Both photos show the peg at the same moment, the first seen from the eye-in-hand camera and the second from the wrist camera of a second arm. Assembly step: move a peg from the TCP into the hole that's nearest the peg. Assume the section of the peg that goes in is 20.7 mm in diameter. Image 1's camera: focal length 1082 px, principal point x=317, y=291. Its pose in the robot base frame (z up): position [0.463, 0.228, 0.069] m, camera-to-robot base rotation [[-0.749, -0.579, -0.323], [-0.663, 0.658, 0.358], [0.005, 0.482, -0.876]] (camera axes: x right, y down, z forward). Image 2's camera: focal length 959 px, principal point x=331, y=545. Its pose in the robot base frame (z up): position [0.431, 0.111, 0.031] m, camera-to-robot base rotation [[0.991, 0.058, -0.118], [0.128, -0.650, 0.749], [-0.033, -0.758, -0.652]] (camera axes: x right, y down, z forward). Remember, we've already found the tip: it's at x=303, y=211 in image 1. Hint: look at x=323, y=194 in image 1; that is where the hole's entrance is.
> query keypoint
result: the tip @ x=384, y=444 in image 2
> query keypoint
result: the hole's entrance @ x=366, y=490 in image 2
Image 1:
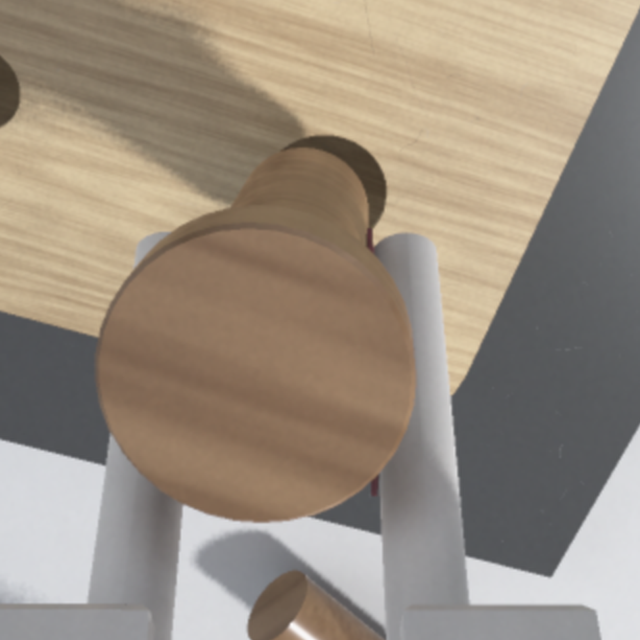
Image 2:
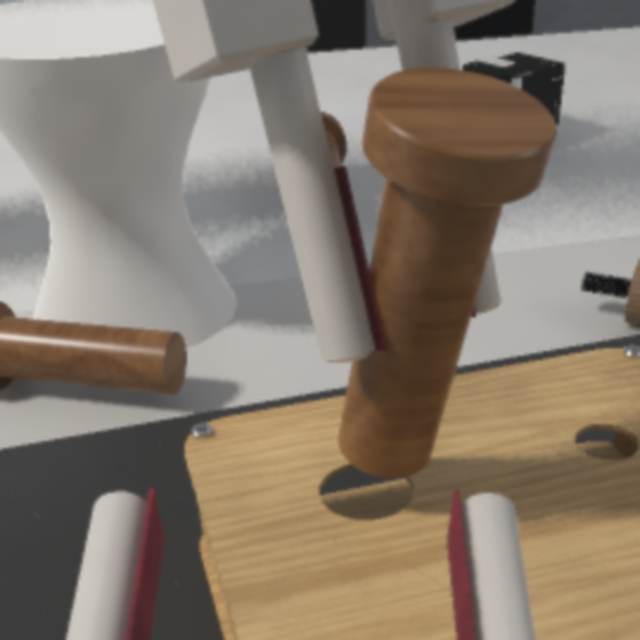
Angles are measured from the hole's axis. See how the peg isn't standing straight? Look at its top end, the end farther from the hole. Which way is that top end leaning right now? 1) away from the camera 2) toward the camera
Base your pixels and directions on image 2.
2
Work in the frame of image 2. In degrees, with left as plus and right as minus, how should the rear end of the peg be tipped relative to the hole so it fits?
+10°
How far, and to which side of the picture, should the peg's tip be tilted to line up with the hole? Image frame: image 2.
10° to the right
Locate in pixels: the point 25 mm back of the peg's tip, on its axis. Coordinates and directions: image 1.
x=291, y=251
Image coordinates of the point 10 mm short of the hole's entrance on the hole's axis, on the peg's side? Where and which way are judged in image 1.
x=324, y=219
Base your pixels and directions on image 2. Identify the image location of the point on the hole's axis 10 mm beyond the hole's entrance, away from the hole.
x=365, y=453
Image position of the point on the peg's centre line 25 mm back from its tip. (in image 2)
x=406, y=352
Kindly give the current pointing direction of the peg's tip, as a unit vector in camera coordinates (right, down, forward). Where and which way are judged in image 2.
[-0.13, 0.65, 0.75]
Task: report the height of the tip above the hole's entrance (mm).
12.4
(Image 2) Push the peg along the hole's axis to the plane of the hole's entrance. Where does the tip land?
x=384, y=489
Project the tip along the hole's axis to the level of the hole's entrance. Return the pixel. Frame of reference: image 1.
x=303, y=181
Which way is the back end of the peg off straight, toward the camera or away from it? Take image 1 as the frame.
Toward the camera, by 12°.
